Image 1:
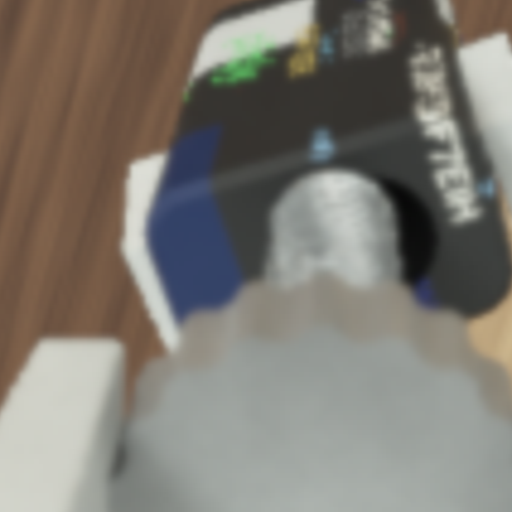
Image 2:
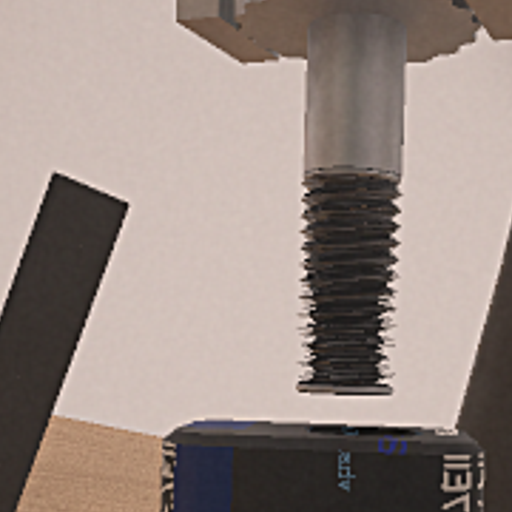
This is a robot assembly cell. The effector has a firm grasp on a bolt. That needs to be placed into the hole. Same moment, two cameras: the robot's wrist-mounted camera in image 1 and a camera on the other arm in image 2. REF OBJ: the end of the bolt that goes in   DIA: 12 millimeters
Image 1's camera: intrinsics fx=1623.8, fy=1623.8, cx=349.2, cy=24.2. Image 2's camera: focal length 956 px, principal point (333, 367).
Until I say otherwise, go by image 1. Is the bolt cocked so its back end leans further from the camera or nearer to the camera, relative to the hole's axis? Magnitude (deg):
0 deg
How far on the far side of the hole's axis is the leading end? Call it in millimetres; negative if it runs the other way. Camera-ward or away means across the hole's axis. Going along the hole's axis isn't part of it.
-3.0
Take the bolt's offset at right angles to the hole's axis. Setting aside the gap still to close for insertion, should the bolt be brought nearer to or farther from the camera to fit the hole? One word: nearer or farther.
farther
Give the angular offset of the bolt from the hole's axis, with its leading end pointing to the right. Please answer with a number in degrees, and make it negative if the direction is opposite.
0
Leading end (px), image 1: (333, 227)
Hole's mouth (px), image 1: (369, 240)
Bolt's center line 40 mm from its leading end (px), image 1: (326, 443)
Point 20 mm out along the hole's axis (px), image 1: (371, 331)
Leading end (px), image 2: (344, 393)
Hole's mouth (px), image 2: (363, 431)
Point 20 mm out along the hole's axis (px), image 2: (369, 254)
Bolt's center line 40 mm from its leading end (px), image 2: (356, 52)
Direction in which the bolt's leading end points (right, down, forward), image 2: [-0.03, 1.00, 0.01]
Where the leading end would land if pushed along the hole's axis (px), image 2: (343, 427)
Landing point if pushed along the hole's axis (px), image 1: (333, 211)
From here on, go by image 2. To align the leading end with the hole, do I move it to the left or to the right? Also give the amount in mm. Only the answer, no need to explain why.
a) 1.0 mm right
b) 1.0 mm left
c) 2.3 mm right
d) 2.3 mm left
c
